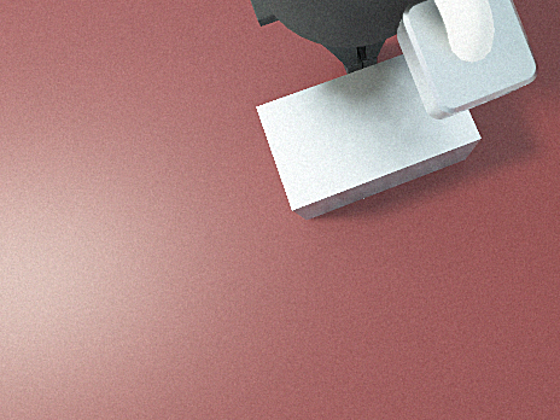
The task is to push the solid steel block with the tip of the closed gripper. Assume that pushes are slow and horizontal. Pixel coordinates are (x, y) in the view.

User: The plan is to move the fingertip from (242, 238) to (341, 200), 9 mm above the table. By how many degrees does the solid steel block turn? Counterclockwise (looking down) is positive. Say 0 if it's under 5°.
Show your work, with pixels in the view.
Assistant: In the view, it goes mostly right.
The center of mass is at (369, 135). Projected to the push's height, it's at (369, 142).
The push's line passes below the center of mass.
Pushing right, below the center of mass, turns it counterclockwise.
Answer: 14
